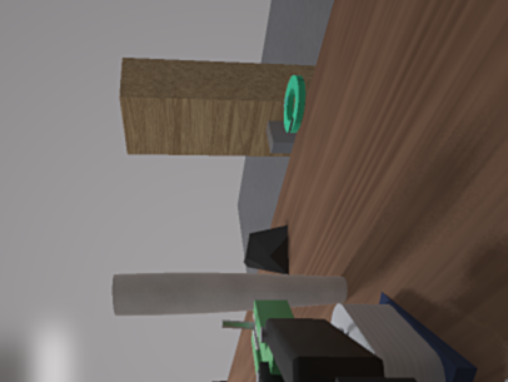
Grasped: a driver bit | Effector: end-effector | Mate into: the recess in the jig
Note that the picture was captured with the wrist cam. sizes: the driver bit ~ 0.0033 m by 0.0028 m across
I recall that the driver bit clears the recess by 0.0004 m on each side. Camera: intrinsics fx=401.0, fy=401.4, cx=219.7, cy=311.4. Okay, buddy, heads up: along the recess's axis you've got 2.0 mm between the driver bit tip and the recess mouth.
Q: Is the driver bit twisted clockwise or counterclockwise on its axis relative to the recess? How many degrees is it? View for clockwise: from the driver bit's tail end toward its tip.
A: Can't tell exactly from this view: probably between 14.0 degrees clockwise and 63.0 degrees counterclockwise. I'd look again from closer, or from another side.

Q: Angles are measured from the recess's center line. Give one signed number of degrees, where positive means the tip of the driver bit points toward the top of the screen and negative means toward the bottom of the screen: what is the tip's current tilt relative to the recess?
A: -2.5

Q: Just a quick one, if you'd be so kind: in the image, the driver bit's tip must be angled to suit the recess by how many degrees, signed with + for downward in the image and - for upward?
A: -2.5°

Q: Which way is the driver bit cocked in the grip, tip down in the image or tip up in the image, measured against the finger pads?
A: down

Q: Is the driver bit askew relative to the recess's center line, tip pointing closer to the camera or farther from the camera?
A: farther

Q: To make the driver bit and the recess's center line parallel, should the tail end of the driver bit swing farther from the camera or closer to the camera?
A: farther

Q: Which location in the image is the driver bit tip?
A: (342, 331)

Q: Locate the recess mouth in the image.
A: (347, 335)

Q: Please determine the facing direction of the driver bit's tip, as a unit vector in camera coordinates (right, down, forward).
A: [0.98, 0.07, 0.21]

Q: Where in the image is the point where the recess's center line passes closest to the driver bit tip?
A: (342, 335)

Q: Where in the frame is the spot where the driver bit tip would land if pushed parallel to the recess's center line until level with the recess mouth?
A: (347, 331)

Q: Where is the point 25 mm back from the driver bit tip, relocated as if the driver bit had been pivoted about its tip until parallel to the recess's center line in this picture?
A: (285, 330)
